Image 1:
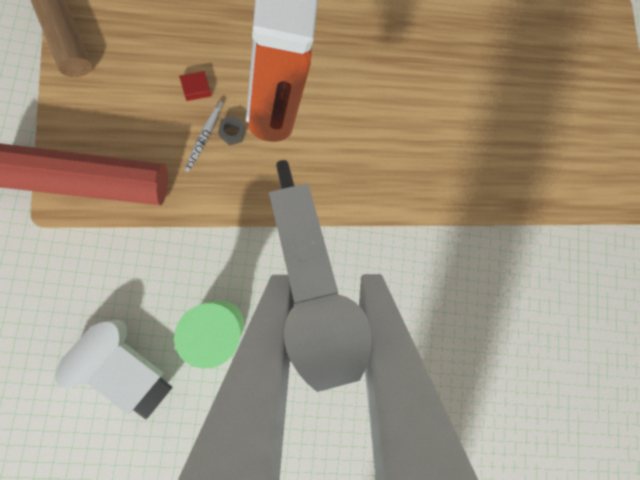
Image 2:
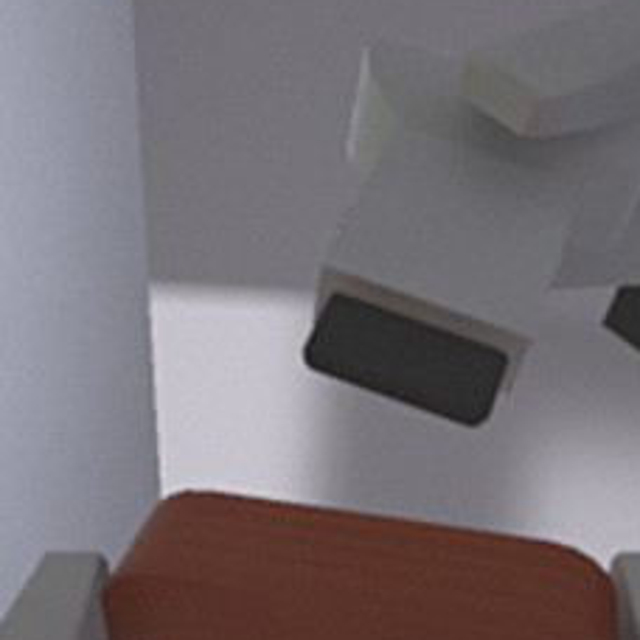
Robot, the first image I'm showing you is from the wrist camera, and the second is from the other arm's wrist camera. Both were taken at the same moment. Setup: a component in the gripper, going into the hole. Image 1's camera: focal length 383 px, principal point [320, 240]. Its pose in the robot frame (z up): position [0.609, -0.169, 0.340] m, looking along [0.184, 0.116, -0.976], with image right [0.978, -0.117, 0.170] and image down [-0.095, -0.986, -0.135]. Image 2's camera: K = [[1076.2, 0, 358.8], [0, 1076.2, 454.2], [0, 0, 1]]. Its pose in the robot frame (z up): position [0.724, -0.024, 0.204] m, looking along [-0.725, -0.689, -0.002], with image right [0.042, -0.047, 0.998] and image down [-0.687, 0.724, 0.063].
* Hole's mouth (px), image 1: [279, 107]
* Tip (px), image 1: [285, 180]
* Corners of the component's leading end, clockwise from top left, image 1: [275, 161], [287, 159], [293, 196], [283, 198]
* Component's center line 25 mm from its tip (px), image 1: [301, 244]
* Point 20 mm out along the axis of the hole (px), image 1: [276, 153]
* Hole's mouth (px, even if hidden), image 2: [350, 551]
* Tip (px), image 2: [392, 389]
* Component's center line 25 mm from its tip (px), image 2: [442, 272]
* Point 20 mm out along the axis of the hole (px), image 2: [386, 453]
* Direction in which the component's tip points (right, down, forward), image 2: [-0.32, 0.74, -0.60]
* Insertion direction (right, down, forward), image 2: [-0.23, 0.57, -0.79]
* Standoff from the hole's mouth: 30 mm
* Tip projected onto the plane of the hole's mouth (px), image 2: [339, 524]
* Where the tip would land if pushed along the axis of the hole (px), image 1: [289, 111]
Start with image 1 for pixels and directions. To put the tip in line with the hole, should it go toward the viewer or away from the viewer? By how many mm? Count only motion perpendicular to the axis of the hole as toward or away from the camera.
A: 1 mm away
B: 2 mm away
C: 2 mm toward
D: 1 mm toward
C
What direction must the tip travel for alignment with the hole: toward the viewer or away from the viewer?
Toward
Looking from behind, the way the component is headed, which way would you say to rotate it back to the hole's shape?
Clockwise.
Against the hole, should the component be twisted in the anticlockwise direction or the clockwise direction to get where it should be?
clockwise
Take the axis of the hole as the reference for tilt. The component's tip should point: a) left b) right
b
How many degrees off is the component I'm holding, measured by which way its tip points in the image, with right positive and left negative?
-15°
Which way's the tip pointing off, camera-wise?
Away from the camera.
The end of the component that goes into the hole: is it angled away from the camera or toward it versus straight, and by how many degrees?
Away from the camera, 4°
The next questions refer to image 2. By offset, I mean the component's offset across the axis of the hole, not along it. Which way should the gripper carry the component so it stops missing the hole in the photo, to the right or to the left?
It should carry it to the right.
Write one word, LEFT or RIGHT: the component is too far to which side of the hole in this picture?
LEFT
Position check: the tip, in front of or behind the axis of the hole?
In front
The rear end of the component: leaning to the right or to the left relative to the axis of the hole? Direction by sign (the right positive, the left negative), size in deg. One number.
2
